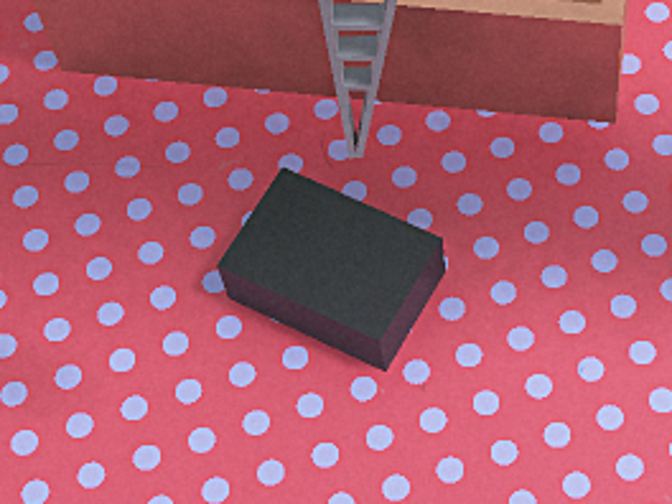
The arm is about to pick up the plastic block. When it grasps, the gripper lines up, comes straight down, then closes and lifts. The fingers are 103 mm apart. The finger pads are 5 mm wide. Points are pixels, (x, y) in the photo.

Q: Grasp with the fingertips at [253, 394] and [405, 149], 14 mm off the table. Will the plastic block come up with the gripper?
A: Yes.
